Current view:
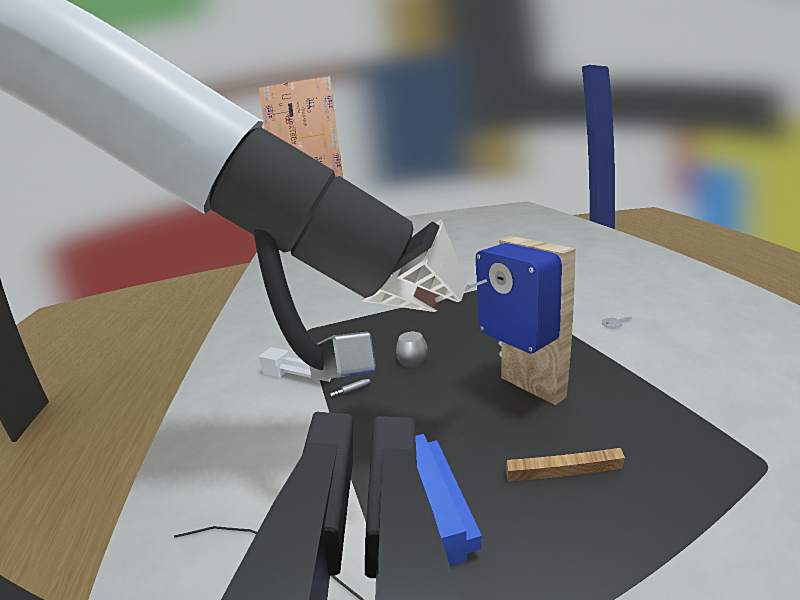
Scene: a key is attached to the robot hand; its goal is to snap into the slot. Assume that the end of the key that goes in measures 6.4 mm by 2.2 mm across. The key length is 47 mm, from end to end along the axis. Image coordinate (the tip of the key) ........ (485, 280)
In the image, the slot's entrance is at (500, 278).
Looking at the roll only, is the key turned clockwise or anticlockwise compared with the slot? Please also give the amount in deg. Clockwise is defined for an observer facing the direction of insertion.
Unclear from this view: somewhere between 15 deg anticlockwise and 60 deg anticlockwise. I'd look again from closer, or from another side.
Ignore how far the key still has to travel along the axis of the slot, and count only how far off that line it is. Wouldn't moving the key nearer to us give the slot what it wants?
No
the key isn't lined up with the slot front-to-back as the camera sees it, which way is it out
forward, toward the camera
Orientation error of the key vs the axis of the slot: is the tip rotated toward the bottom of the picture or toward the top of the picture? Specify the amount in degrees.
0 deg
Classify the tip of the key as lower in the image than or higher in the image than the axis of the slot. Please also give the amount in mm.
2.4 mm higher
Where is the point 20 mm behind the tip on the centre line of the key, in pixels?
(467, 287)
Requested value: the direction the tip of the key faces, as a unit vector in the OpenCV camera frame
[0.82, -0.29, 0.49]
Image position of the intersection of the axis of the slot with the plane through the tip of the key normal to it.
(484, 284)
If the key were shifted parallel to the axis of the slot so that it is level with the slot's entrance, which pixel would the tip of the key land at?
(501, 274)
